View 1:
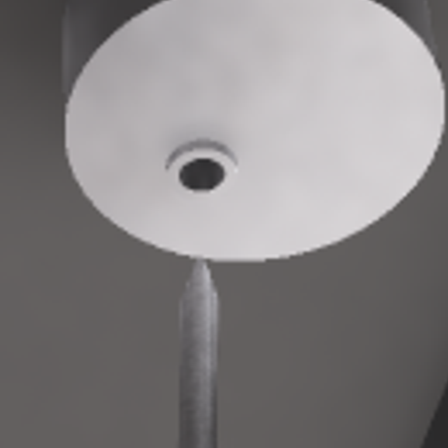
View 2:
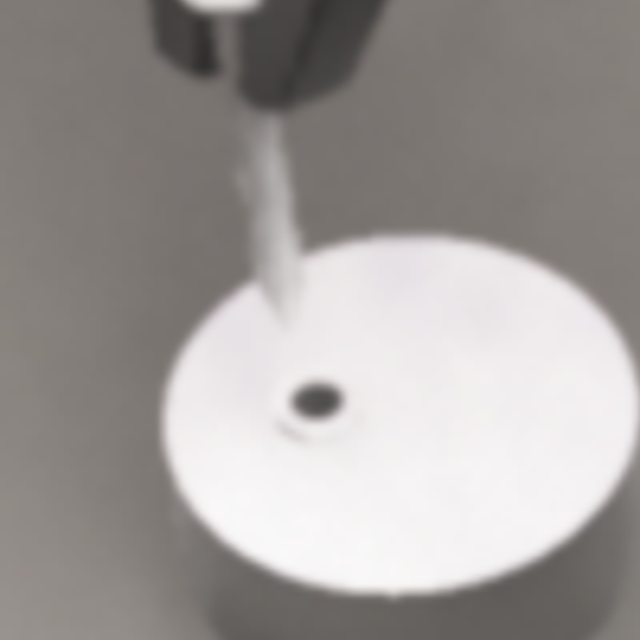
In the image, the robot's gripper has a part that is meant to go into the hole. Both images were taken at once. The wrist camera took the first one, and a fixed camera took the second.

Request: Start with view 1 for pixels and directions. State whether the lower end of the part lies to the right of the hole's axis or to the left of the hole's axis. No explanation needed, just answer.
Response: left
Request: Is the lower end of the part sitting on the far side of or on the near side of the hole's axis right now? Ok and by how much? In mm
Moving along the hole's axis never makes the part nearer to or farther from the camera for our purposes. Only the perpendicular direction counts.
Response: far side, 2 mm
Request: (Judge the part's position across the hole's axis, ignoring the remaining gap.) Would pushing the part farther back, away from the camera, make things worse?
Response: Yes
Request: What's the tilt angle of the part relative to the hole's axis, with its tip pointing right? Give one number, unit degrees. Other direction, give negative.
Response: 3.7
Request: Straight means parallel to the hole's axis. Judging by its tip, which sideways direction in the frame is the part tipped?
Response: Right
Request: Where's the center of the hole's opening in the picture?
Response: [202, 175]
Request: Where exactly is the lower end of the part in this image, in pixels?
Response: [200, 257]
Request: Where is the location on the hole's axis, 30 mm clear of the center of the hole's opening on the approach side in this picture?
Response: [215, 358]
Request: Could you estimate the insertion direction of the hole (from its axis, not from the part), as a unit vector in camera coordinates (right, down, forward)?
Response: [-0.05, -0.86, 0.52]
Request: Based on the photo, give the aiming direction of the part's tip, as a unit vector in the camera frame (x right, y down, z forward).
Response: [0.02, -0.86, 0.51]
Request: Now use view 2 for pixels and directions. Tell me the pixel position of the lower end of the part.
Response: [289, 331]
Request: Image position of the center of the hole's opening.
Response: [317, 401]
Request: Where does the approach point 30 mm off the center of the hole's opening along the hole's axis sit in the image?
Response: [298, 201]
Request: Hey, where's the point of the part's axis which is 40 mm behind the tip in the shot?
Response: [241, 45]
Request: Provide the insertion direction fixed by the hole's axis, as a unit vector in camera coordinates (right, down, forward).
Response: [0.07, 0.68, 0.73]
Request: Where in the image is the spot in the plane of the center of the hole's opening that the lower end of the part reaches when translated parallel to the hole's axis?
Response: [297, 410]
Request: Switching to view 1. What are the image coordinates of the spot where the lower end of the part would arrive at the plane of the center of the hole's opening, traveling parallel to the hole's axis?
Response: [195, 187]
